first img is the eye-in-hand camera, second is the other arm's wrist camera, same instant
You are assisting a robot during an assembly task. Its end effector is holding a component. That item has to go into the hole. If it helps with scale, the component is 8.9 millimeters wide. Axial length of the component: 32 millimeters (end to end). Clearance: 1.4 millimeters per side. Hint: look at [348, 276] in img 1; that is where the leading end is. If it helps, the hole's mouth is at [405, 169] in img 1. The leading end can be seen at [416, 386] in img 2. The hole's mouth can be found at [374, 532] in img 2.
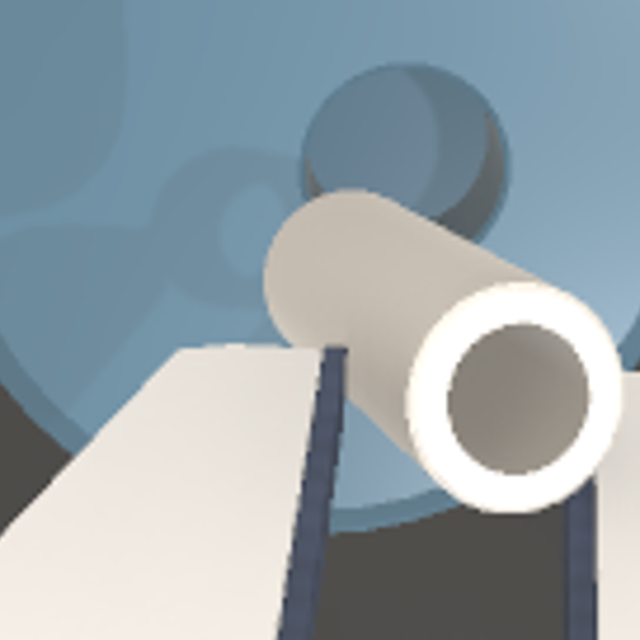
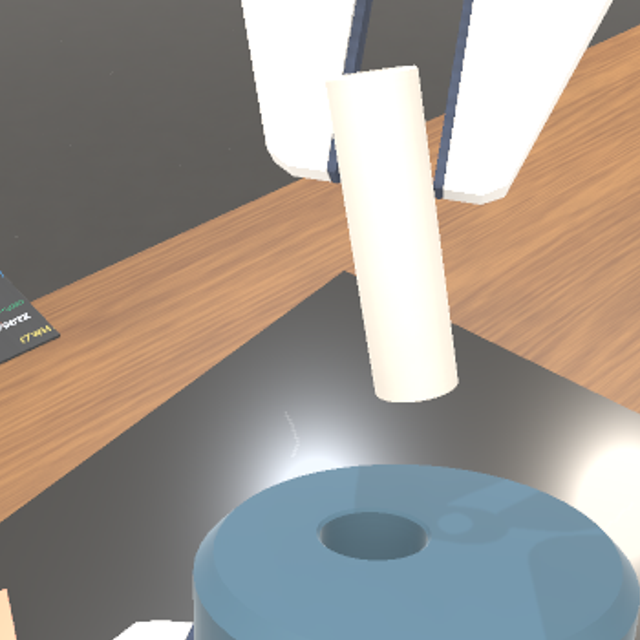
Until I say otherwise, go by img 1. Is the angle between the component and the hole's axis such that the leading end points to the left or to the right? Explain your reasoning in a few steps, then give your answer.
Leading end at [348, 276]
30 mm back along its center line: [505, 389]
If it were straight, that would be at [360, 437]
The difference has a component of 145.5 px to the right
At about 25.18 px/mm, that's 145.5 / 25.18 = 5.8 mm
Its rear end leans asin(5.8 / 30) = 11° that way, so its leading end points to the left
Final answer: left
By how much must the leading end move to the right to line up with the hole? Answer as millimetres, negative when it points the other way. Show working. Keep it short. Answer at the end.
Leading end at [348, 276], hole at [405, 169]
Gap along the axis ≈ 16.0 mm
Pushed straight in, it lands at [343, 219]
Its miss has a component of 61.5 px to the left
Scale that way ≈ 17.02 px/mm
Offset = 61.5 / 17.02 = 3.6 mm
Final answer: 3.6
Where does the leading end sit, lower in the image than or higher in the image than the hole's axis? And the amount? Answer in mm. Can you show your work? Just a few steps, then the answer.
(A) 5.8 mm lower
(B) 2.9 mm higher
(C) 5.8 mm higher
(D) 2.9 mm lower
Leading end at [348, 276], hole at [405, 169]
Gap along the axis ≈ 16.0 mm
Pushed straight in, it lands at [343, 219]
Its miss has a component of 49.1 px toward the bottom of the picture
Scale that way ≈ 17.09 px/mm
Offset = 49.1 / 17.09 = 2.9 mm
Final answer: D
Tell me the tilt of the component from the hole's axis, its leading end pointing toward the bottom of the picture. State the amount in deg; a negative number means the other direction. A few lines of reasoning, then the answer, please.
Leading end at [348, 276]
30 mm back along its center line: [505, 389]
If it were straight, that would be at [360, 437]
The difference has a component of 40.6 px toward the top of the picture
At about 25.41 px/mm, that's 40.6 / 25.41 = 1.6 mm
Its rear end leans asin(1.6 / 30) = 3° that way, so its leading end points toward the bottom of the picture
Final answer: 3
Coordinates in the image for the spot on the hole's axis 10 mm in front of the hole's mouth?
[412, 199]
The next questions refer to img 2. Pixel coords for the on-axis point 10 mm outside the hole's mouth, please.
[378, 446]
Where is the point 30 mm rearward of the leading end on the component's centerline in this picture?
[374, 93]
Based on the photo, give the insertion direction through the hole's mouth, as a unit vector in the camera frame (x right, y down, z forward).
[-0.06, 0.95, 0.30]
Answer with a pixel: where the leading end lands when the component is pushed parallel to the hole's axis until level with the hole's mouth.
[408, 522]
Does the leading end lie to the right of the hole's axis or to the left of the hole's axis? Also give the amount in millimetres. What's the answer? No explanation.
right, 3.7 mm
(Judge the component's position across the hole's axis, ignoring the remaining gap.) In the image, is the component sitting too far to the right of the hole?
Yes
